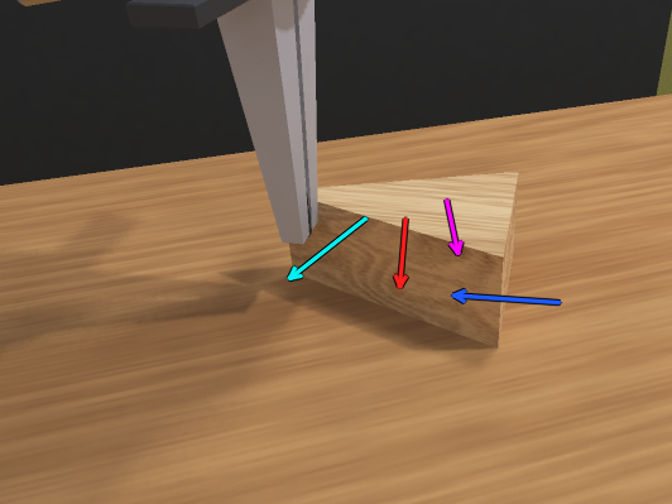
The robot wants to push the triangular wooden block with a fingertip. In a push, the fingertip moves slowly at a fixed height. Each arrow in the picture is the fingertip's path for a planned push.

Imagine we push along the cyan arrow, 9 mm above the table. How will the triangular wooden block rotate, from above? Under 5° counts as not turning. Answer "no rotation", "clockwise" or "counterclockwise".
counterclockwise
